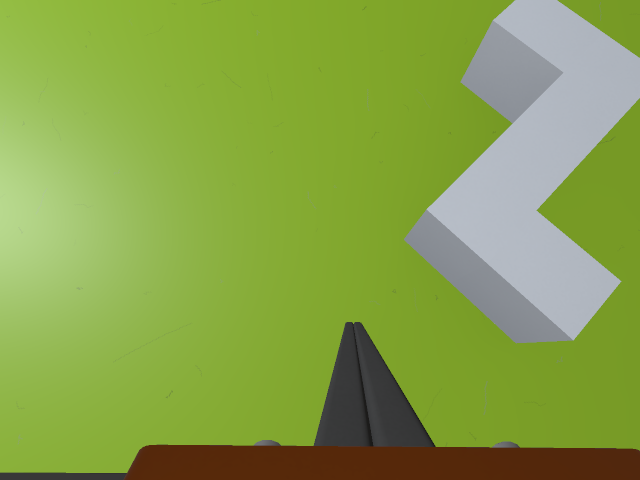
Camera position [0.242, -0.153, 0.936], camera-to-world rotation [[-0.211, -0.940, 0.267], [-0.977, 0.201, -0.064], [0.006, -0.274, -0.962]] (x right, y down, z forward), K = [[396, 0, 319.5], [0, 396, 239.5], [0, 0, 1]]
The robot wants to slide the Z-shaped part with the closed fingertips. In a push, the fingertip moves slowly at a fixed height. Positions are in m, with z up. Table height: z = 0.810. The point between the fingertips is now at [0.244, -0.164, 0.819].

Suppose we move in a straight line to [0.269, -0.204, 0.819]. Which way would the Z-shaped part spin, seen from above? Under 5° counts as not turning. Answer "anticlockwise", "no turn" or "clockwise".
no turn
